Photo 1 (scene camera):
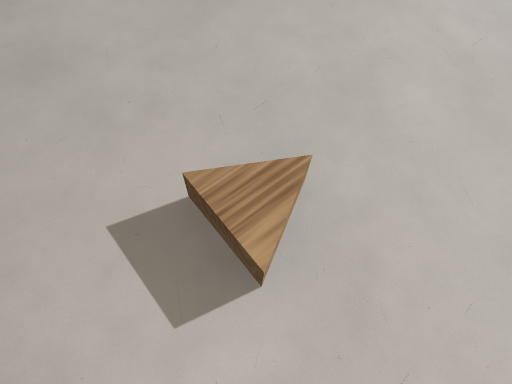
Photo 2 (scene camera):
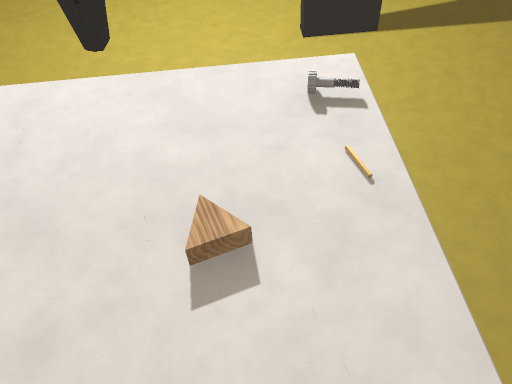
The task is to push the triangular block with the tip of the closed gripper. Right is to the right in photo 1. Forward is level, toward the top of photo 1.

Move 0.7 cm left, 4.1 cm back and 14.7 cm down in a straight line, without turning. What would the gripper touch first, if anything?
Nothing
